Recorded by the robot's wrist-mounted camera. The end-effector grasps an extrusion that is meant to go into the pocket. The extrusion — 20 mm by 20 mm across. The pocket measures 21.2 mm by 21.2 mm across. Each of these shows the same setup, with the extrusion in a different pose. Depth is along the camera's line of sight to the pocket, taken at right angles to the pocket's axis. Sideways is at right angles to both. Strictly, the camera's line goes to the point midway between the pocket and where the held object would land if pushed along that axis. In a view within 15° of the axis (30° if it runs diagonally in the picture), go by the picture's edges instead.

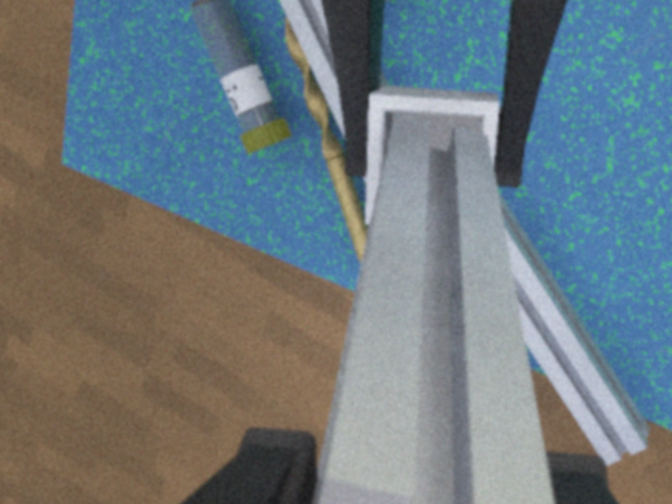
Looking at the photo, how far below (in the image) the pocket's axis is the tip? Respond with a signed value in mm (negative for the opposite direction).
0.1

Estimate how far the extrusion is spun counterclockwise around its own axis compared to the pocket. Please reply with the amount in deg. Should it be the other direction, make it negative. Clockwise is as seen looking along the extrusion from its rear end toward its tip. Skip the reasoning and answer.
-12

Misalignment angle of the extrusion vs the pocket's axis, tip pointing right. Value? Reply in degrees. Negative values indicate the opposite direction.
-3

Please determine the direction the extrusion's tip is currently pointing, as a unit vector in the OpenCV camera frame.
[0.02, -0.53, 0.85]

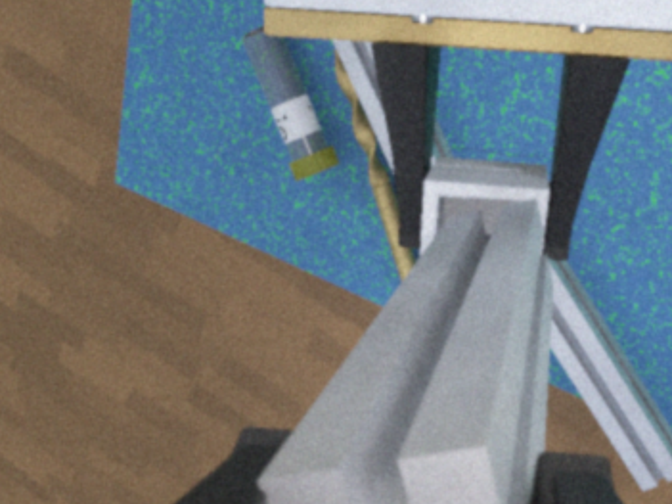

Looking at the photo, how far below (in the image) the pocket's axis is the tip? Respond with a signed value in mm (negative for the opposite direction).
0.2

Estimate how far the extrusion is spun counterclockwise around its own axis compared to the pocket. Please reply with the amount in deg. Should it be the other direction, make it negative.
17

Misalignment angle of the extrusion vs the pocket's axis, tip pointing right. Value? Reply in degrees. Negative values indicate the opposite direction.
3

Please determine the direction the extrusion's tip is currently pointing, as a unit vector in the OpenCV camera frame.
[0.16, -0.38, 0.91]

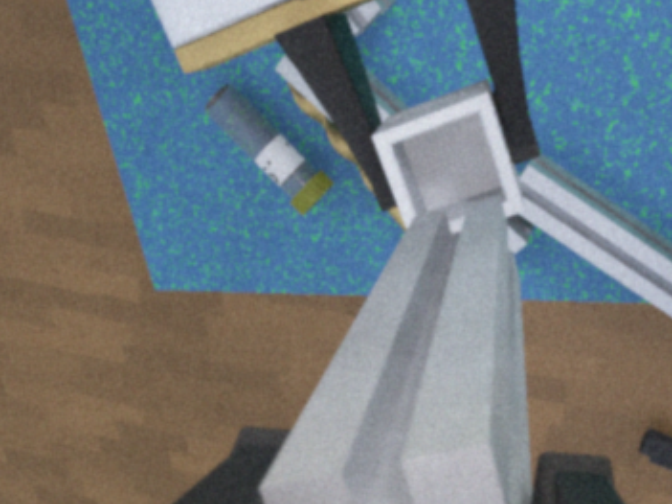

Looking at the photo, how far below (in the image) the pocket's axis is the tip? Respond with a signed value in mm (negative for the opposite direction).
14.6

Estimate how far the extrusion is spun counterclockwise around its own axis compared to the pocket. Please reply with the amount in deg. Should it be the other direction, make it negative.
-5

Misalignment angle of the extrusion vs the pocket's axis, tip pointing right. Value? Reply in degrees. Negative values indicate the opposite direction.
1

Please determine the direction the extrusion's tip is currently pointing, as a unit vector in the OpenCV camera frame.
[0.10, -0.38, 0.92]

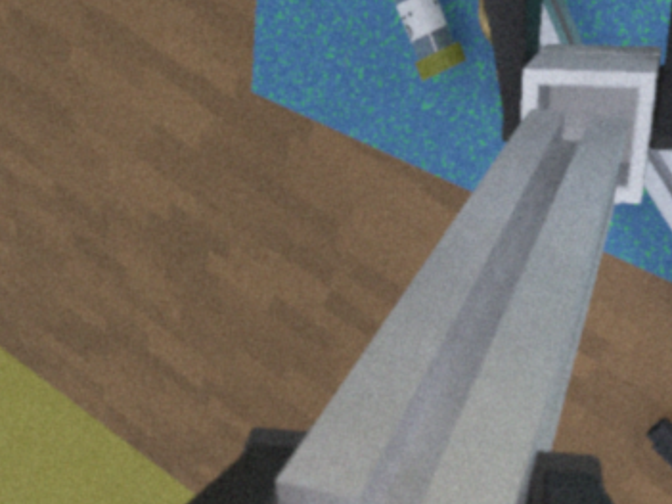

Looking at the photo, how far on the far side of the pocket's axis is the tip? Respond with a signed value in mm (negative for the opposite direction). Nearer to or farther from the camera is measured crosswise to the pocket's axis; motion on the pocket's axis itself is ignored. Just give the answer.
2.3

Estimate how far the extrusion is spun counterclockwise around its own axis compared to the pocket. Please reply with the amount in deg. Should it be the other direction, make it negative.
-3

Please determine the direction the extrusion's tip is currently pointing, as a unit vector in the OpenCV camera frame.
[0.28, -0.53, 0.80]

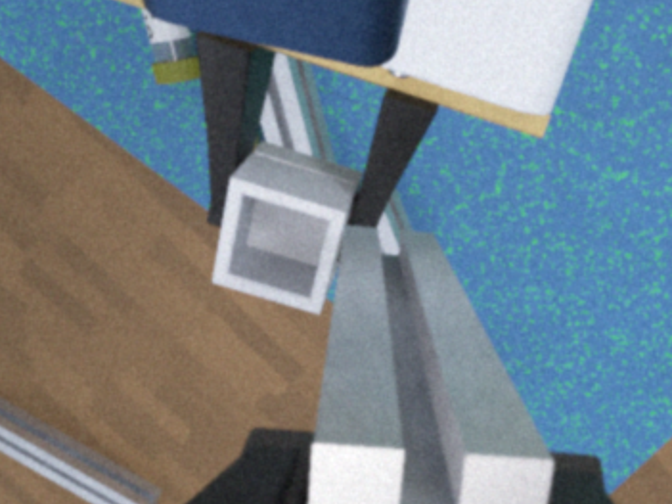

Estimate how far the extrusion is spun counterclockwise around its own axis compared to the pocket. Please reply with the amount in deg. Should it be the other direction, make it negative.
11

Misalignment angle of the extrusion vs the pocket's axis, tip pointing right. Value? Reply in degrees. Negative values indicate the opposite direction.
-2

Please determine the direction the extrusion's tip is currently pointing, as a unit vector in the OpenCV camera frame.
[-0.06, -0.34, 0.94]

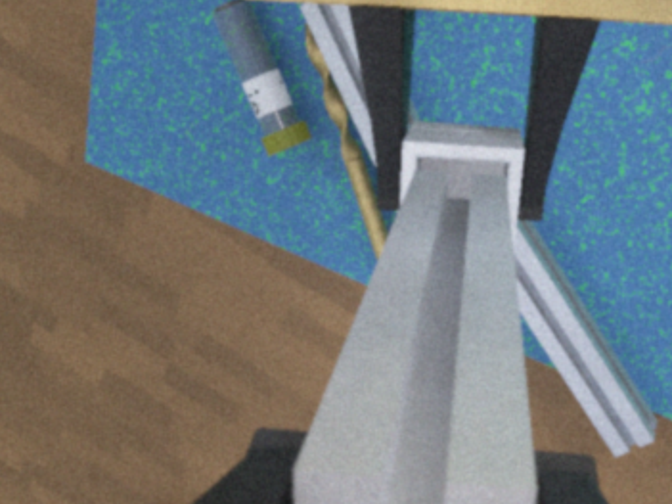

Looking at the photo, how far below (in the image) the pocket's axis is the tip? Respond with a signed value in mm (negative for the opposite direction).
0.0

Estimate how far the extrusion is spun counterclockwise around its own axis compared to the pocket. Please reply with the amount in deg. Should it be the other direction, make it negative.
0

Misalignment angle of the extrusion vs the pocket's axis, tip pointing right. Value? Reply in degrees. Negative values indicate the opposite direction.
0

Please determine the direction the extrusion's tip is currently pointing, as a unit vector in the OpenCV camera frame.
[0.08, -0.44, 0.89]

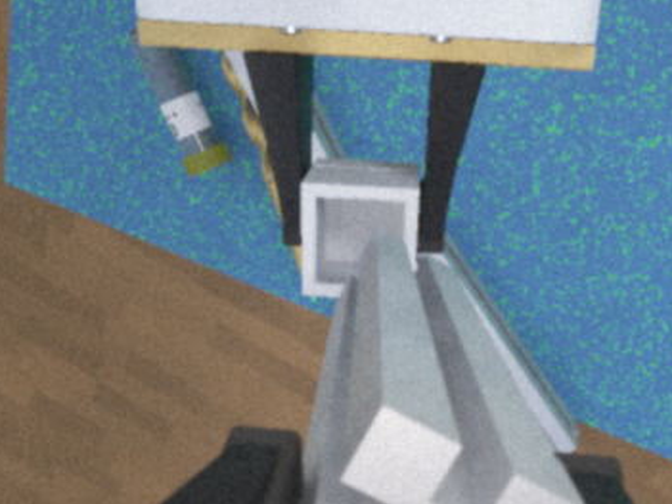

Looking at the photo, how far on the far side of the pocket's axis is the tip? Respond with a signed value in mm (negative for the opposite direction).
3.7

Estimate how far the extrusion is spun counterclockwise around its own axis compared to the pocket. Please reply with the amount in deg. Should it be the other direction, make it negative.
-27

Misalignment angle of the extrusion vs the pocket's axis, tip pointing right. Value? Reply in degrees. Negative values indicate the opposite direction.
-2

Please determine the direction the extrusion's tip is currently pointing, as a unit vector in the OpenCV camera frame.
[-0.05, -0.31, 0.95]

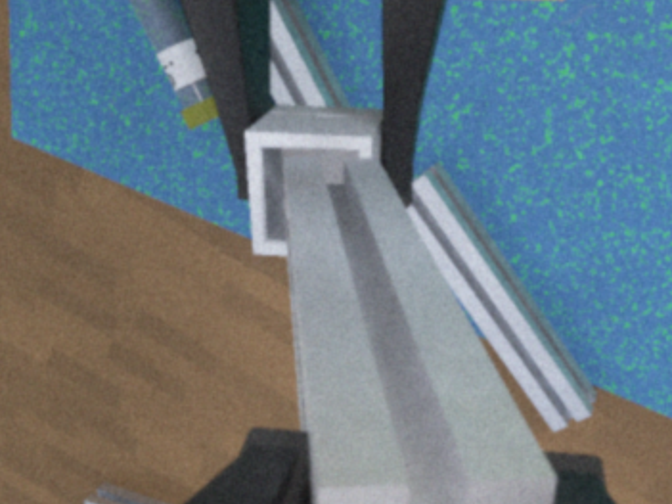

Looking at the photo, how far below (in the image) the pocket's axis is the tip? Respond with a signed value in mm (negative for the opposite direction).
0.1

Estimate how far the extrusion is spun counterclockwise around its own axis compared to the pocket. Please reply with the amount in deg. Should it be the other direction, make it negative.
-1

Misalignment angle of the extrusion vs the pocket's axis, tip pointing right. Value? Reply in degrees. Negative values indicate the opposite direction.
-14

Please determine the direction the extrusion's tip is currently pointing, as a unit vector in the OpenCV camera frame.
[-0.16, -0.46, 0.87]
